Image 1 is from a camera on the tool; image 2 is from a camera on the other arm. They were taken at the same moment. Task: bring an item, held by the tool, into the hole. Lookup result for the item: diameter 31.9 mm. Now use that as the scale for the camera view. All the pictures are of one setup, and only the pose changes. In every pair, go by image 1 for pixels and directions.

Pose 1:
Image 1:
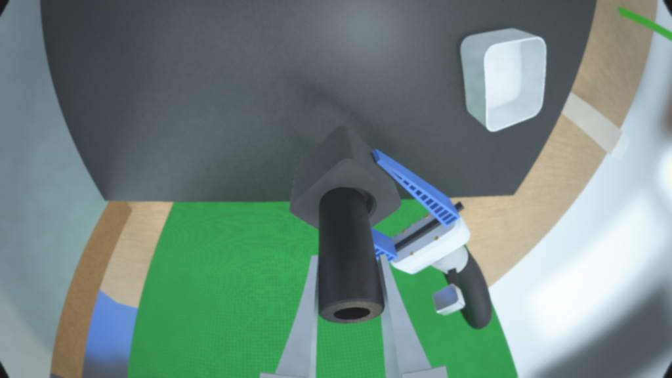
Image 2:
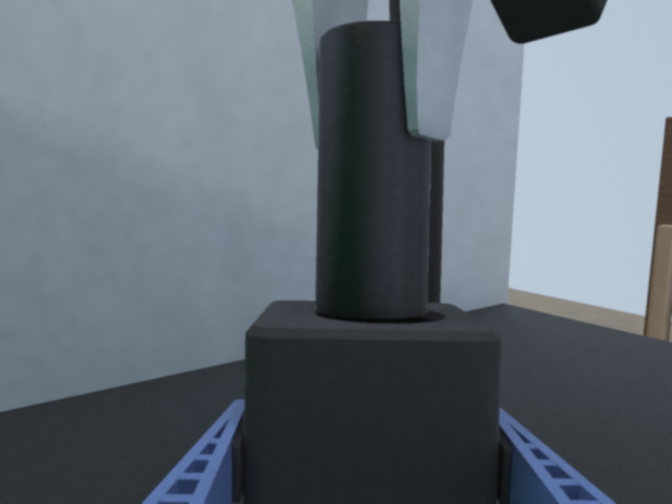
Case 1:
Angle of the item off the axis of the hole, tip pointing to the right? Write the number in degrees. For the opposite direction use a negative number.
0.0
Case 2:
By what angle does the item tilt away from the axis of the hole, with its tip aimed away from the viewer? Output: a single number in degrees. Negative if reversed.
0.0
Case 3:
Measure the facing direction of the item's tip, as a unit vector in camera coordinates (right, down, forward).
[-0.04, -0.62, 0.78]

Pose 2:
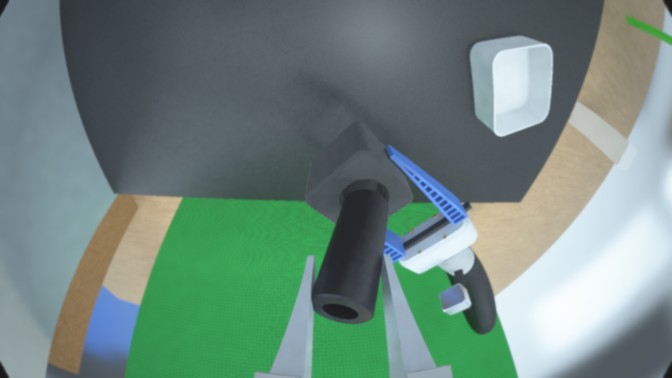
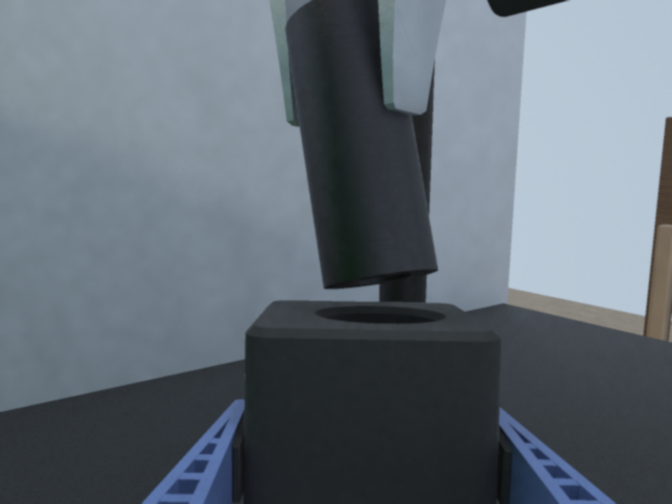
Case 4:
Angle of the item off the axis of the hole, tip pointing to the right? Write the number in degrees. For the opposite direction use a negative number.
13.6
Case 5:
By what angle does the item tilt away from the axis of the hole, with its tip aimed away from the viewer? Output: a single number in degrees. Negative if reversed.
2.8
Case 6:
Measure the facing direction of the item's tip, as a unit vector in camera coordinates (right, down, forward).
[0.24, -0.58, 0.78]

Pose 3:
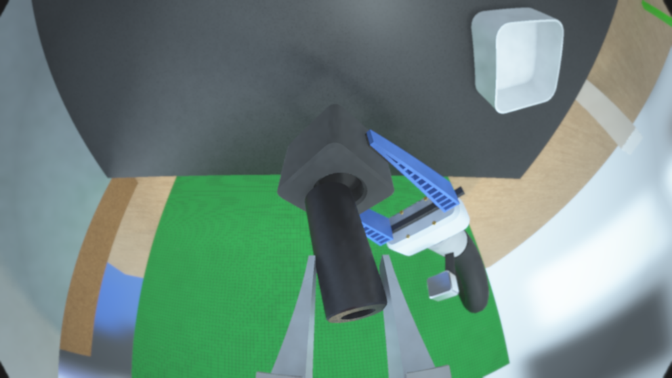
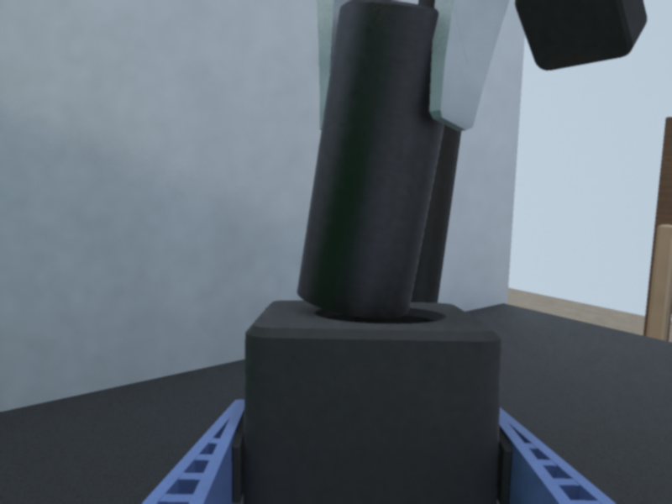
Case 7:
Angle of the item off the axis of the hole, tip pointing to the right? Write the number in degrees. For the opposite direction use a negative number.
-11.9
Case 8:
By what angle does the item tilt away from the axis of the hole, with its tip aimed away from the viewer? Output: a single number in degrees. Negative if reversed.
-0.3
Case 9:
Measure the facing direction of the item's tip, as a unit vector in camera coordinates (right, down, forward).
[-0.21, -0.71, 0.67]

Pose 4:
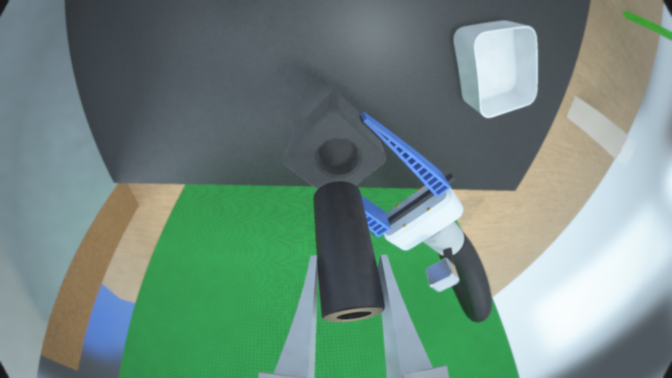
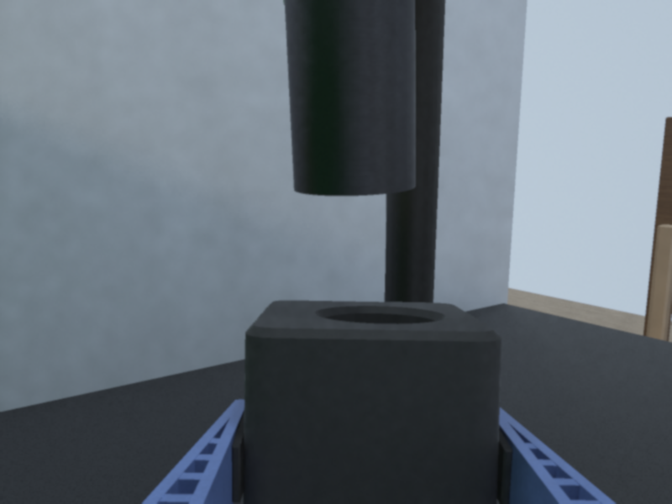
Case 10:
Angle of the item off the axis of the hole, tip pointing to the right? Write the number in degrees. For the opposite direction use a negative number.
-5.9
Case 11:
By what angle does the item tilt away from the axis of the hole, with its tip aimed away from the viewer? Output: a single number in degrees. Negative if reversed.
-10.3
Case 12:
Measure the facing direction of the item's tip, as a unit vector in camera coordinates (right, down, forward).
[-0.11, -0.73, 0.67]

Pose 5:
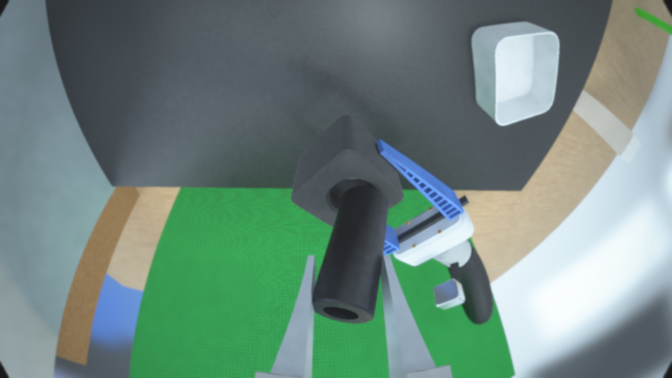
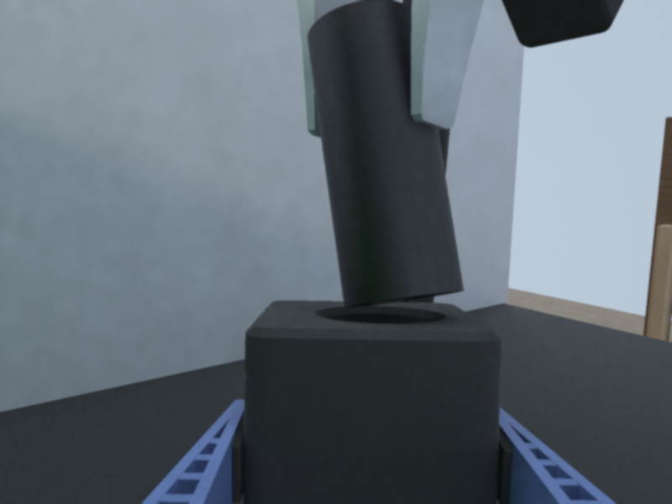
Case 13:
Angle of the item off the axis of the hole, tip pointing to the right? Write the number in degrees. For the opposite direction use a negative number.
12.7
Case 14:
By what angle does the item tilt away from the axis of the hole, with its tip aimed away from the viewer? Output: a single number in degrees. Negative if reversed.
1.8
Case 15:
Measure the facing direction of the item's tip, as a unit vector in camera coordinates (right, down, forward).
[0.23, -0.65, 0.73]

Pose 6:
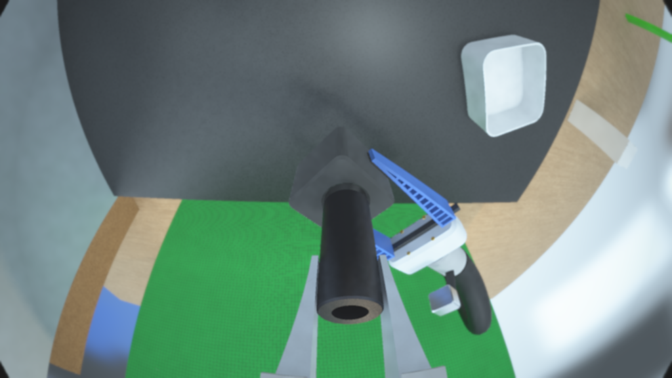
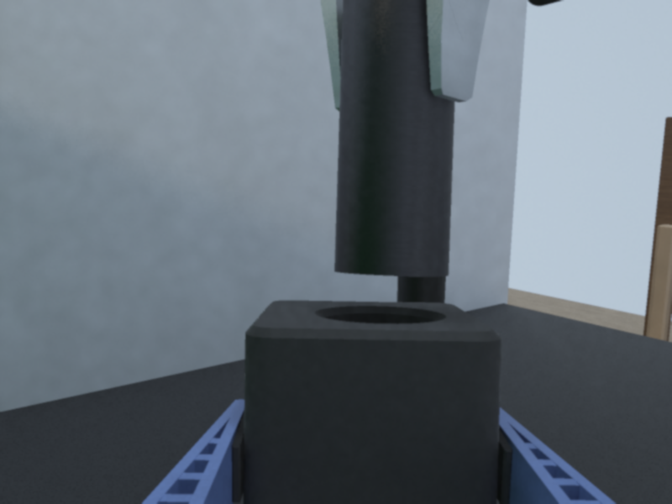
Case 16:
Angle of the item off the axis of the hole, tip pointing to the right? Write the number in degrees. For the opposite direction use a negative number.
0.3
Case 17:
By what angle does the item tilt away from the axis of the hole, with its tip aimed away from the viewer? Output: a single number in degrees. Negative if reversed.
1.4
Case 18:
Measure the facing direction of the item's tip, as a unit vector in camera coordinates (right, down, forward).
[0.01, -0.58, 0.81]
